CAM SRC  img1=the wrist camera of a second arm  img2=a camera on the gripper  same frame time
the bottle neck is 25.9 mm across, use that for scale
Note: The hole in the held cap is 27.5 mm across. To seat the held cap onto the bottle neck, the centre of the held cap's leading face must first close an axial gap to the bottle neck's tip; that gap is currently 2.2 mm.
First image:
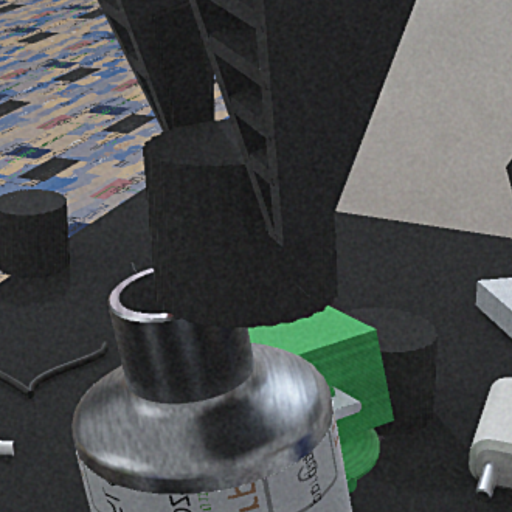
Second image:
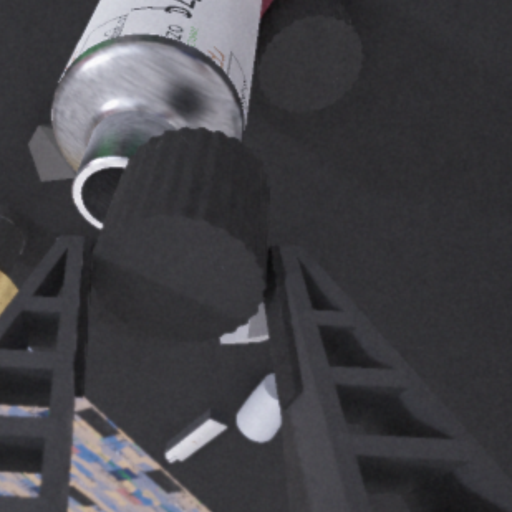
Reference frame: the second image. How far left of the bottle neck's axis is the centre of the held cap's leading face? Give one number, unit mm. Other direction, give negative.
-15

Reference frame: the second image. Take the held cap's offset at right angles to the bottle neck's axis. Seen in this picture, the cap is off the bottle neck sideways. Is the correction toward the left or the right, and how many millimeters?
Toward the left, 15 mm

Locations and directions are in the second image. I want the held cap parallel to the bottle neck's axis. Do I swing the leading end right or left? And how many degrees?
left, 1°

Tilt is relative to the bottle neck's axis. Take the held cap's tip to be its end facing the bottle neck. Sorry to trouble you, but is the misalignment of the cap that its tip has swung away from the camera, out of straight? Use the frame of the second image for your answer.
Yes

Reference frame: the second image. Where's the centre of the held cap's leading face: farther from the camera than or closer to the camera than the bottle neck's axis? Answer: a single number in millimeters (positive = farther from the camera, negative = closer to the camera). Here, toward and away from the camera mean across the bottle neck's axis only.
-10

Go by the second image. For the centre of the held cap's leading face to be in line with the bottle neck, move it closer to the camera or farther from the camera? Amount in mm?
farther, 10 mm
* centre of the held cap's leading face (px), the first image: (245, 292)
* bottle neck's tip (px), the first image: (171, 289)
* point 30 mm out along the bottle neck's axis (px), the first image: (141, 148)
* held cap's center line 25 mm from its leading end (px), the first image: (236, 164)
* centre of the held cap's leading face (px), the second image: (193, 193)
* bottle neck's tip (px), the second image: (122, 201)
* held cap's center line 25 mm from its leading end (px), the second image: (177, 268)
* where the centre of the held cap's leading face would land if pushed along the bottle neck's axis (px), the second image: (194, 186)
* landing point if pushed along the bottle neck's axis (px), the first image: (247, 303)
